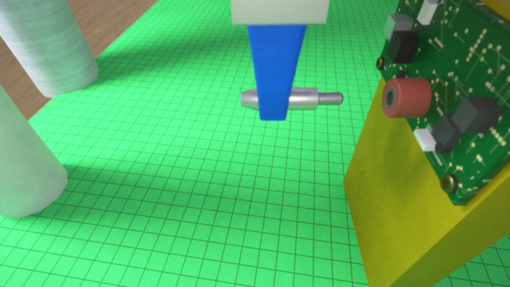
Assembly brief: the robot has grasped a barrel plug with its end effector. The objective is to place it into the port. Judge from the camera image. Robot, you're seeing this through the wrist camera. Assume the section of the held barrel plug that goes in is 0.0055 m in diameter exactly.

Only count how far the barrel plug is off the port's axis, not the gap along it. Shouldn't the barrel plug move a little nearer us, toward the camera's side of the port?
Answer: Yes
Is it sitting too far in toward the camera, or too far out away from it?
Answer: Too far out away from it
